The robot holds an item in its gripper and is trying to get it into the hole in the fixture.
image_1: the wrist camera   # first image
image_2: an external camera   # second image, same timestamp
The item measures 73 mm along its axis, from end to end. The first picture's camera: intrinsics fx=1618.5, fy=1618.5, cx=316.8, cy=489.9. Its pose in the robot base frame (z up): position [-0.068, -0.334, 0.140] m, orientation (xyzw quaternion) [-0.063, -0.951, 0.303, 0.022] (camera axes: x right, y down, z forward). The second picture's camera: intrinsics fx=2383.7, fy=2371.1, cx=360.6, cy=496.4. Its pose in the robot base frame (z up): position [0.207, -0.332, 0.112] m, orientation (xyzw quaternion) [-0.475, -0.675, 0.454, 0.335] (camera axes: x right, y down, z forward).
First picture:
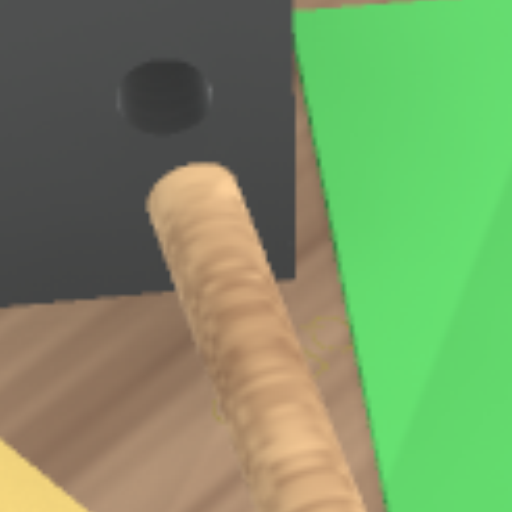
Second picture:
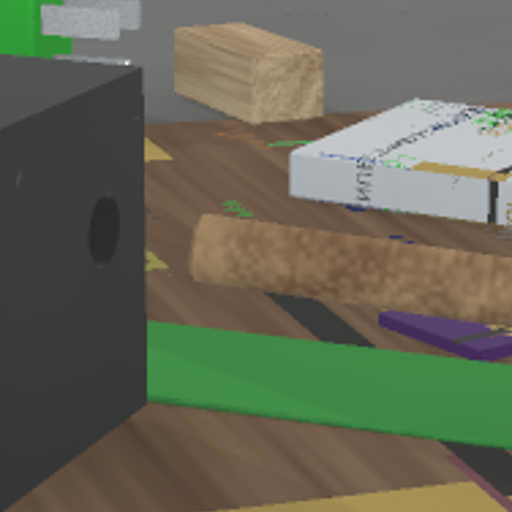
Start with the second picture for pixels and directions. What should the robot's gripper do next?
Tilt the item's back end 12 degrees nearer to the camera, pivoting on its tip. Move the item 0.8 mm toward the top of the picture and 1.8 mm nearer to the camera. Then guide it straight in.
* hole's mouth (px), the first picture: (164, 98)
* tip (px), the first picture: (190, 192)
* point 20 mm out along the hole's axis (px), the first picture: (180, 241)
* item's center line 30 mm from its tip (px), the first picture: (284, 443)
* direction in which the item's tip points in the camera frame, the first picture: [-0.31, -0.82, 0.47]
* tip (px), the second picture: (195, 246)
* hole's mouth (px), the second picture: (104, 230)
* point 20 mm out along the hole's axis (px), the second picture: (246, 246)
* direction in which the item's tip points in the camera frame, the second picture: [-0.98, -0.15, 0.09]
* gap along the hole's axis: 12.3 mm
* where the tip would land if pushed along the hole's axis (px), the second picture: (109, 237)
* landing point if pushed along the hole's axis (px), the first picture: (179, 106)
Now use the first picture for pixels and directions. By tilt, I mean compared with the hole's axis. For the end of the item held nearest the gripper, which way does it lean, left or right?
right
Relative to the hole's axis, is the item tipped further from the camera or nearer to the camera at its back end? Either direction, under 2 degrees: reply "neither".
further
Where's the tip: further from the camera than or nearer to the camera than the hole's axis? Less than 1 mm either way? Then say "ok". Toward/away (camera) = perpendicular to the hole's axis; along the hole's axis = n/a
further
